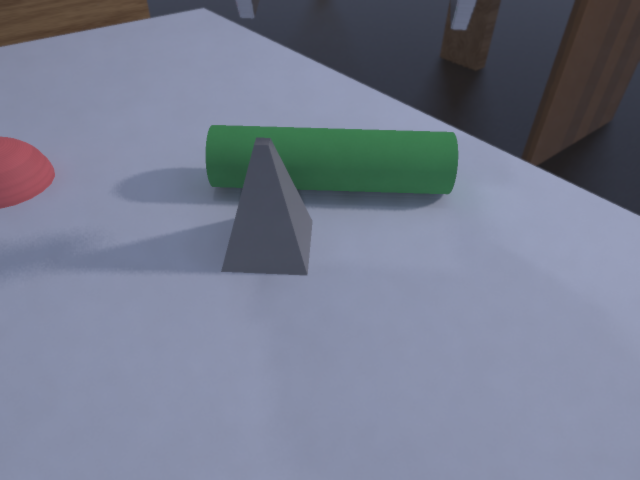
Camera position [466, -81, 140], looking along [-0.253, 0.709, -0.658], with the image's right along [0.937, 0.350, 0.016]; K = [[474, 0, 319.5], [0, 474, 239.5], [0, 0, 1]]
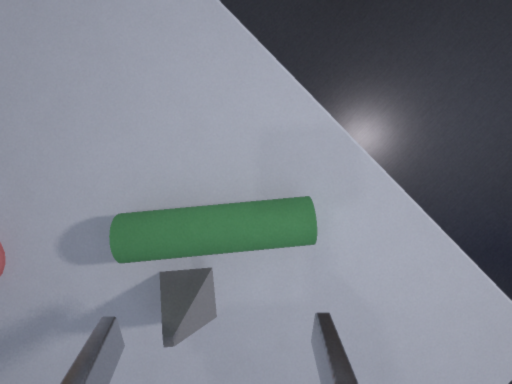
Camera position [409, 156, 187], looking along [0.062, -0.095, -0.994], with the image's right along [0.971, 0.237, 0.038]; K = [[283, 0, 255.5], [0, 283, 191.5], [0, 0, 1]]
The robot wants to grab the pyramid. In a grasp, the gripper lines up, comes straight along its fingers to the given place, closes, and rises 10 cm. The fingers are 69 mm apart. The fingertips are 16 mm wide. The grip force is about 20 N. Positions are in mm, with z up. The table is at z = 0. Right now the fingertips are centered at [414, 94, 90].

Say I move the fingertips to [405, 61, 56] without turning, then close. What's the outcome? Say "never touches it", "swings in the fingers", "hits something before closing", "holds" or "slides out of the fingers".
never touches it

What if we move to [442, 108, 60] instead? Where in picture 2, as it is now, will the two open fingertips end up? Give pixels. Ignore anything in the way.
[215, 278] and [361, 276]

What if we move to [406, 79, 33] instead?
[147, 293] and [269, 291]

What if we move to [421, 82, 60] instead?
[158, 321] and [304, 318]

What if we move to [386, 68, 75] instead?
[58, 355] and [224, 350]

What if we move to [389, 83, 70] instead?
[79, 316] and [240, 313]

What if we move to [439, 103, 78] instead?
[201, 306] and [370, 303]

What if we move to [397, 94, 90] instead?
[74, 323] and [269, 319]
